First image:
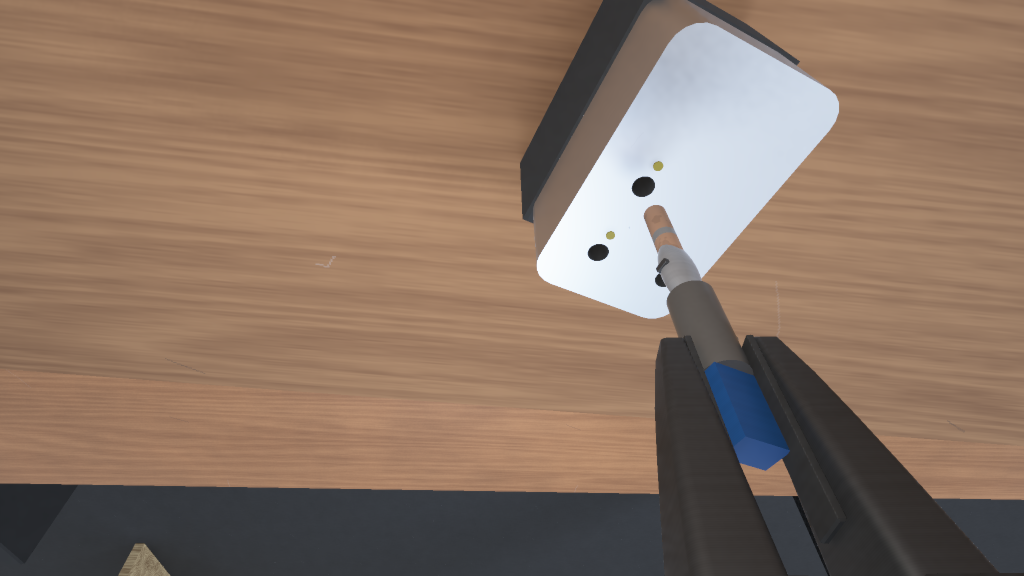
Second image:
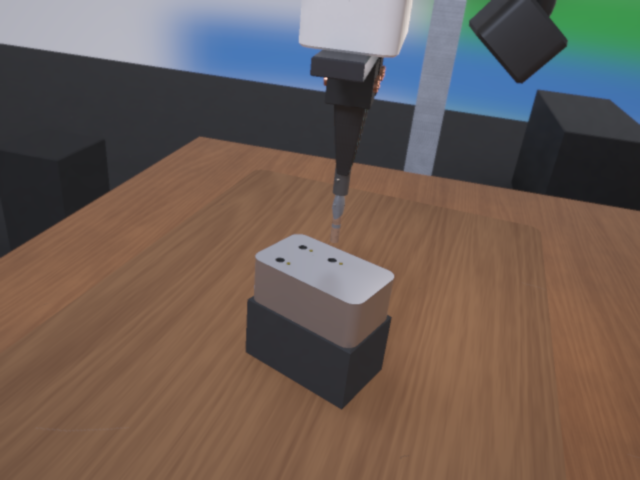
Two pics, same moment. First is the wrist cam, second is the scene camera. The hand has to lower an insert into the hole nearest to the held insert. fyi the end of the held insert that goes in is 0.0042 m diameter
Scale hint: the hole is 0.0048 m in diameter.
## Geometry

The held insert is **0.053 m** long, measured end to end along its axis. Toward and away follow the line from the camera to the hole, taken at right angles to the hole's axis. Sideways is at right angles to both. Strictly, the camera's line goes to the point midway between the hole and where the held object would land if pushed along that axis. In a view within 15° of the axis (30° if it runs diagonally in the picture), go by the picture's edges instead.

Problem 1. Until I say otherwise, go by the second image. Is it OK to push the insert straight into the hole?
Yes. It's lined up and straight, so slide it straight in.
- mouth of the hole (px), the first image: (643, 186)
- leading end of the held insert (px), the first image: (654, 213)
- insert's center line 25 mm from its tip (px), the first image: (689, 297)
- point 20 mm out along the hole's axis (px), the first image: (665, 241)
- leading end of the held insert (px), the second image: (334, 241)
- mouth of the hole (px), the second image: (332, 260)
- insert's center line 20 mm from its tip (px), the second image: (338, 203)
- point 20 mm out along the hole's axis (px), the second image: (336, 223)
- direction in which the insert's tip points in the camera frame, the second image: [-0.10, 0.88, 0.46]
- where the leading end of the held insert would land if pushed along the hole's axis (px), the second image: (331, 260)
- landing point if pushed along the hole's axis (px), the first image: (643, 187)
